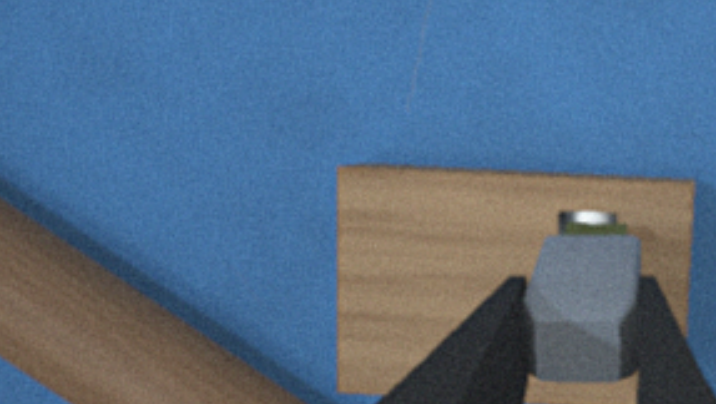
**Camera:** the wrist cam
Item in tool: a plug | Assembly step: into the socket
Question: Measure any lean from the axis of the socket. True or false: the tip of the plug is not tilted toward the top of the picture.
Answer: False
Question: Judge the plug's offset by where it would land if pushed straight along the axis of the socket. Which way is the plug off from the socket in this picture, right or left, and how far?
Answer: Right, 3.7 mm
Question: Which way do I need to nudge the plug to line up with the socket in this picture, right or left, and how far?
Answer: Left, 3.7 mm
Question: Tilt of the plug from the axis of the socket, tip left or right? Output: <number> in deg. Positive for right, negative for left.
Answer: -1
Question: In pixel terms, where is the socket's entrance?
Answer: [586, 237]
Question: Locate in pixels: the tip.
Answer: [598, 245]
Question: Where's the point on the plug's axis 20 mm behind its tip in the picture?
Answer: [591, 282]
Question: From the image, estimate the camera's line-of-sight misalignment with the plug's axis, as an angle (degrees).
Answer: 22
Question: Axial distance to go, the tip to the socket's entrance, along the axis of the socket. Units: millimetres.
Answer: Unclear when looking along the axis: about 0 to 18 mm. A look from the side would help.
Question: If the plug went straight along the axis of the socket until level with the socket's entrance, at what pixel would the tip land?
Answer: [602, 240]
